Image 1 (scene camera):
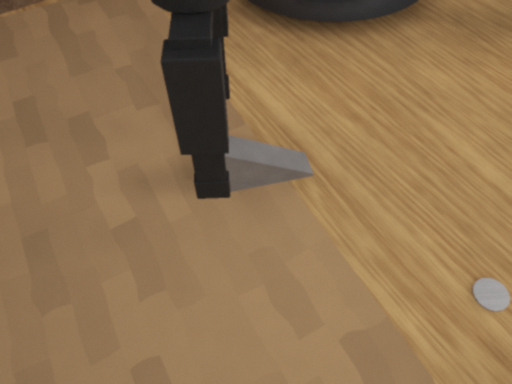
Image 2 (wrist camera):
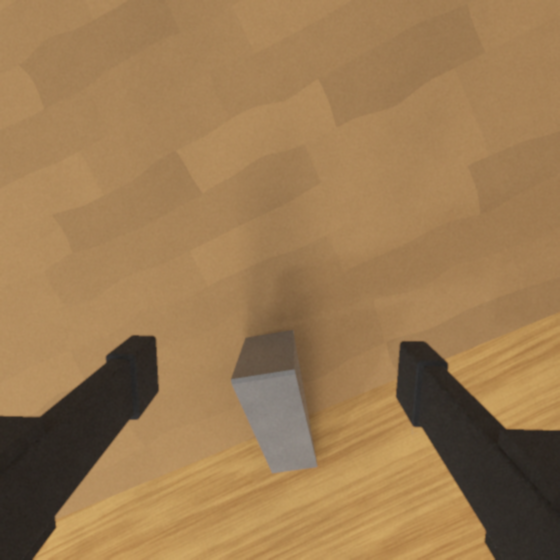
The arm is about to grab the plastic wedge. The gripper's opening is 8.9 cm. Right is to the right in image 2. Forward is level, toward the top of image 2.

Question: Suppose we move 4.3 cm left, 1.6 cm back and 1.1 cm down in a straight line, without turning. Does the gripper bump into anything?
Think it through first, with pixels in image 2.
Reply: Path of the gripper's tip: [276, 367] to [173, 391]
Height above the table: 4.4 cm to 3.3 cm
After 3.8 cm, a finger hits the plastic wedge at [301, 401].
Answer: Yes
